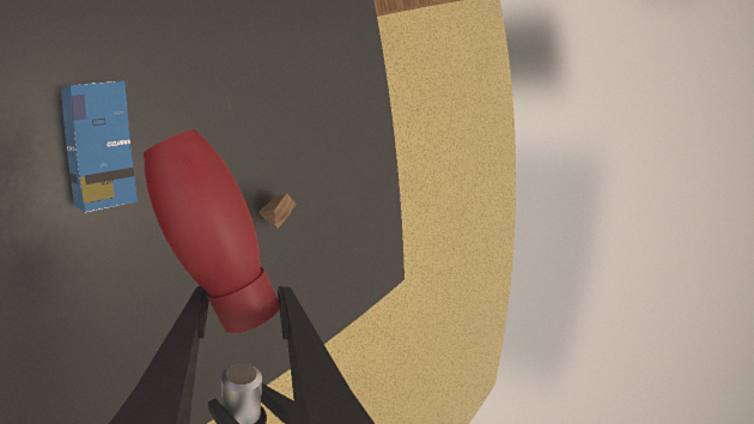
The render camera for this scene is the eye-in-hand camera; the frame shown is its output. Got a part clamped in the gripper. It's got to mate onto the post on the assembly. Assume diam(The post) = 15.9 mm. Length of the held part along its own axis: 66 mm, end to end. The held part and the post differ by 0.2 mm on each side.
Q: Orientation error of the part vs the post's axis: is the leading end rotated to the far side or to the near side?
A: near side
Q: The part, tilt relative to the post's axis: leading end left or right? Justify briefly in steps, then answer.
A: Leading end at [252, 316]
50 mm back along its center line: [189, 185]
If it were straight, that would be at [255, 179]
The difference has a component of 68.3 px left
At about 3.21 px/mm, that's 68.3 / 3.21 = 21.3 mm
Its tail end leans asin(21.3 / 50) = 25° that way, so its leading end points right
Answer: right
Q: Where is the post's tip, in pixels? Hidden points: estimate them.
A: [241, 373]
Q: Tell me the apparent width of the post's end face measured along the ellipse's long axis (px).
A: 31
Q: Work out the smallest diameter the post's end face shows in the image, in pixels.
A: 21
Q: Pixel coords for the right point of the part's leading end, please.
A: [280, 304]
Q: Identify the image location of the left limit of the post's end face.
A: [226, 373]
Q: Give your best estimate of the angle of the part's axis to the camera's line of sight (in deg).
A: 68
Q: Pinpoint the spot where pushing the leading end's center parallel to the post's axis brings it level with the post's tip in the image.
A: [250, 372]
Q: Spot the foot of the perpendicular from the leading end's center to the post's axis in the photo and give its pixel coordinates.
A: [241, 317]
